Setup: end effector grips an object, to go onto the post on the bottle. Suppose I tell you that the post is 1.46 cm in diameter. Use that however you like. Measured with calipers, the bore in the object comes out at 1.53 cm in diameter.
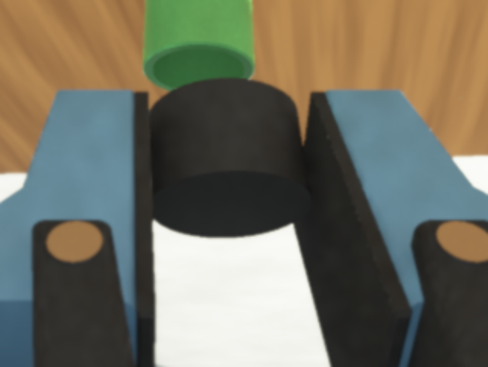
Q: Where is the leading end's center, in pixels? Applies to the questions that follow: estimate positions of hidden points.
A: (221, 117)
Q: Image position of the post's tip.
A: (198, 71)
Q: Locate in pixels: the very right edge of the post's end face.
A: (254, 71)
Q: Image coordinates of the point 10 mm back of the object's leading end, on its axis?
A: (227, 191)
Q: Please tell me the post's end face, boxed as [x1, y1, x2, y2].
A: [142, 43, 254, 96]
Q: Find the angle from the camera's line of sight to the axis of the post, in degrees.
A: 62°
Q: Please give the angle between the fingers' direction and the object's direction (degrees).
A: 24°
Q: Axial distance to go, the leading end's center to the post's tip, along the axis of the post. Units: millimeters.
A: 6.4 mm
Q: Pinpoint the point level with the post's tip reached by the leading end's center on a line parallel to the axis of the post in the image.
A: (220, 72)
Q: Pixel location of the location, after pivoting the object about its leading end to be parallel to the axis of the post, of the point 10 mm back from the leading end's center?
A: (223, 195)
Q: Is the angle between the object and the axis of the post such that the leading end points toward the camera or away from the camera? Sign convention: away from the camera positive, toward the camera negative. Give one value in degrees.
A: 6
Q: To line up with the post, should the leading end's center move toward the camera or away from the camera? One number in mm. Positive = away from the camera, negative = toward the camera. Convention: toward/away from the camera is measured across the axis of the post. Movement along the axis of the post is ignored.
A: -0.4
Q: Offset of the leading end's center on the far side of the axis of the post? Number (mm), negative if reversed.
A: 0.4
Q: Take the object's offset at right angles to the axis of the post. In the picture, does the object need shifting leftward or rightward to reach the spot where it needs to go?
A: It needs shifting leftward.
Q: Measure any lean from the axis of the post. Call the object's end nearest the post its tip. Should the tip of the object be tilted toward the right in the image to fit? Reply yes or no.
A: yes
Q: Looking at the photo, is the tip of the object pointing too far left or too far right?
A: It's pointing too far left.
